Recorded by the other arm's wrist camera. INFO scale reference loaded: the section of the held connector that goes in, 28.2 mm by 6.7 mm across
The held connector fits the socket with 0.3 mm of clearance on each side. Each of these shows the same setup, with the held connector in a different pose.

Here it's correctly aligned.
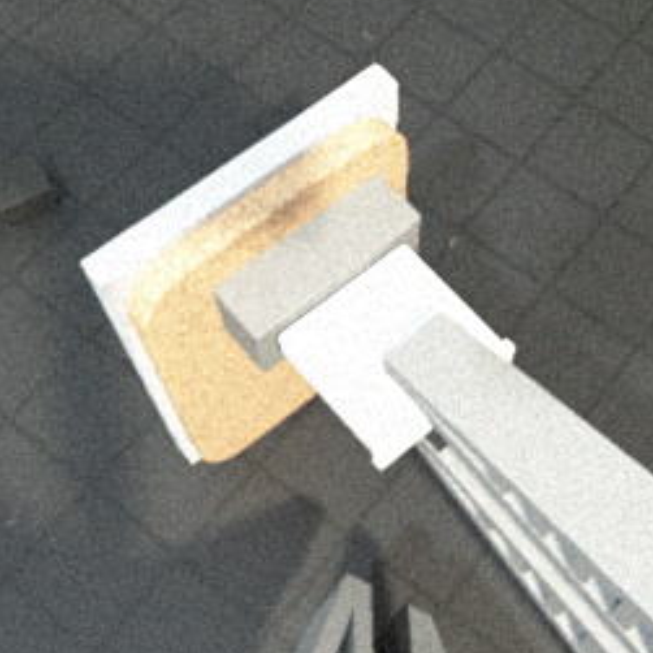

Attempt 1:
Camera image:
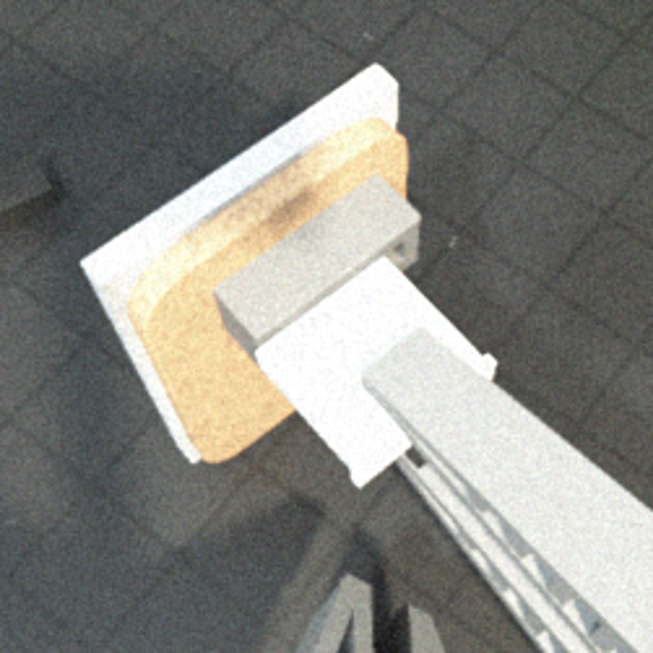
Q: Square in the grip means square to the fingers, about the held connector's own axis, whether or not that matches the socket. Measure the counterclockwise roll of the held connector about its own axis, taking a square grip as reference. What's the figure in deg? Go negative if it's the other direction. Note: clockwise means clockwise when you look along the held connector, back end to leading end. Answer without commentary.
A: 0

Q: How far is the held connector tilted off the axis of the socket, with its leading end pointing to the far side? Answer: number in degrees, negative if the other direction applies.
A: 0

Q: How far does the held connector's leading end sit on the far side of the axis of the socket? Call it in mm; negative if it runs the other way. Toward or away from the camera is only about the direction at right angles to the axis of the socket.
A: -2.6

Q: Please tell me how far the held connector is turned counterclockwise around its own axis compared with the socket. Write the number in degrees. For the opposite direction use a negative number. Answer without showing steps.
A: 0
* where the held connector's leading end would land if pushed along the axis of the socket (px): (320, 309)
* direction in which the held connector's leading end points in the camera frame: [-0.65, -0.70, 0.29]
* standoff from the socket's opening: 0.5 mm

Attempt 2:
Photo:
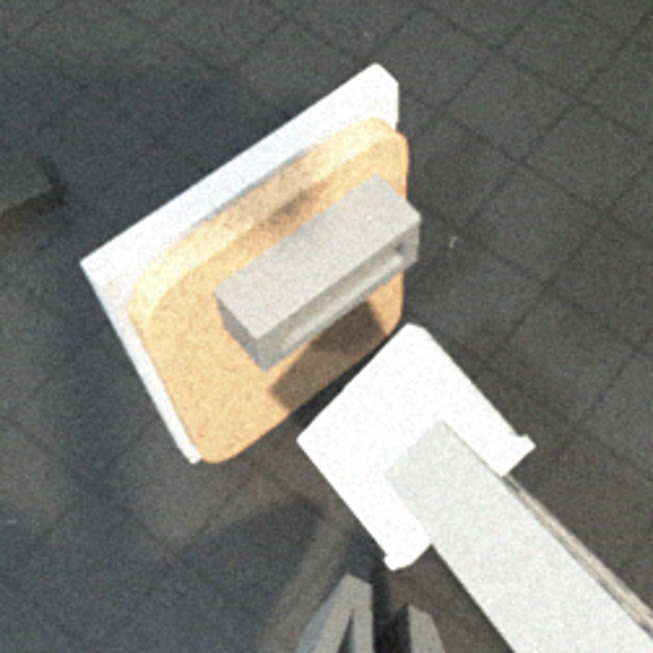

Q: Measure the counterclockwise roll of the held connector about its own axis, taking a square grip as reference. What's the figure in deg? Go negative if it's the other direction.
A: +11

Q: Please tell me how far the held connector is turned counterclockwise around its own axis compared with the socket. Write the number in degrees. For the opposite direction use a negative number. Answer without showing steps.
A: +32
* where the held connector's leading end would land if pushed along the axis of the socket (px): (306, 325)
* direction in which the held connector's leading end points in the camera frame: [-0.62, -0.73, 0.30]
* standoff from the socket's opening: 14.4 mm

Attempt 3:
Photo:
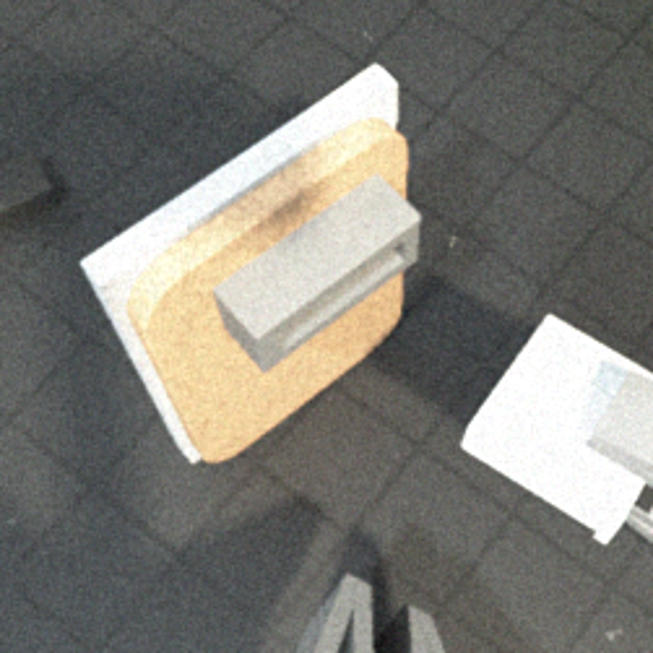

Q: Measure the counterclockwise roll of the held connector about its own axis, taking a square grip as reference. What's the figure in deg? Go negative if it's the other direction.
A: -11

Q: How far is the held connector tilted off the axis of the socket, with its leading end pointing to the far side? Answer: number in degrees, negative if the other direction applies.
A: -6

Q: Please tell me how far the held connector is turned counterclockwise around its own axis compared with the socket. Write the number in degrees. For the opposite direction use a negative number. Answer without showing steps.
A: -11
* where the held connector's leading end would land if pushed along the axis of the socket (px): (386, 257)
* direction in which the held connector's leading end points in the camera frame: [-0.84, -0.51, 0.18]
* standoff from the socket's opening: 30.7 mm
